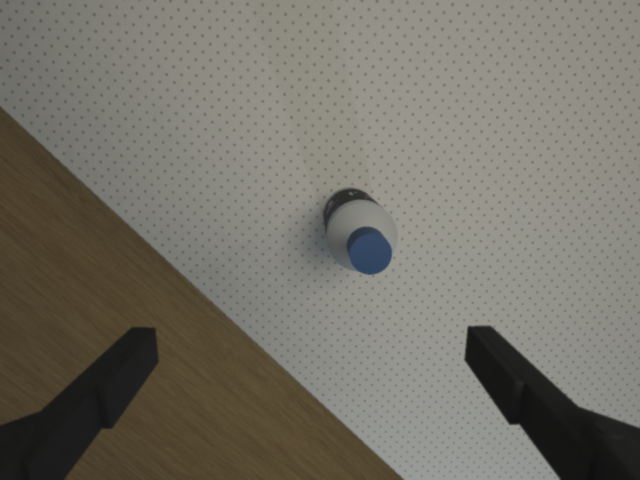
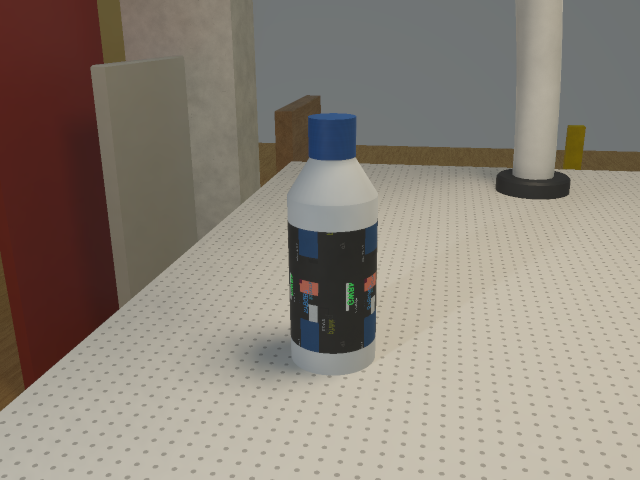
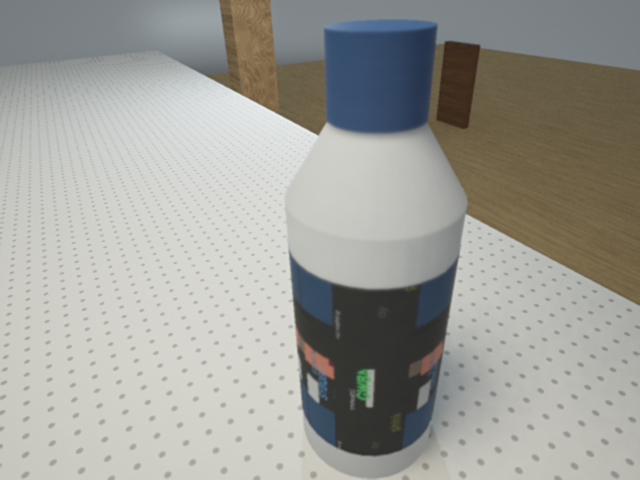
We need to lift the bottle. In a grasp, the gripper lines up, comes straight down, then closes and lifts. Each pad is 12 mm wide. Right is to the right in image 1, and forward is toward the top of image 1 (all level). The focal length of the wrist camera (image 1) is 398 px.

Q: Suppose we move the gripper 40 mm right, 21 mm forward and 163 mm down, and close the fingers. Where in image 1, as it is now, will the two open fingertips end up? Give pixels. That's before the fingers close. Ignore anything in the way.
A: (301, 201) and (437, 201)

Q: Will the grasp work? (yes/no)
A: no

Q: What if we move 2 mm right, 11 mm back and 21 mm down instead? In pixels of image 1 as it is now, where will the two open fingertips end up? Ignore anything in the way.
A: (189, 343) and (447, 342)

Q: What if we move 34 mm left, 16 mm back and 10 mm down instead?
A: (71, 374) and (352, 372)

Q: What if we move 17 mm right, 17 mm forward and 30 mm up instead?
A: (176, 342) and (592, 339)

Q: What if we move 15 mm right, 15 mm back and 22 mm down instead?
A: (224, 351) and (479, 349)

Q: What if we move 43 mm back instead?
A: (170, 461) and (454, 458)

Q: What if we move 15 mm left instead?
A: (110, 345) and (418, 343)
